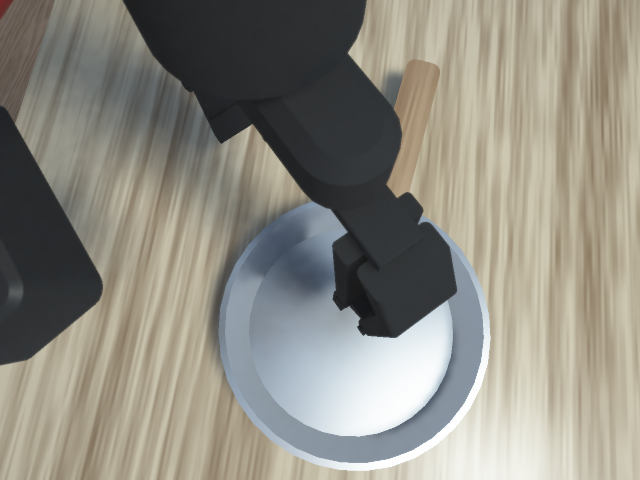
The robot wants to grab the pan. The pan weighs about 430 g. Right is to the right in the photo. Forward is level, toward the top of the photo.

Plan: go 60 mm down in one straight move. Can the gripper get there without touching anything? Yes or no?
No
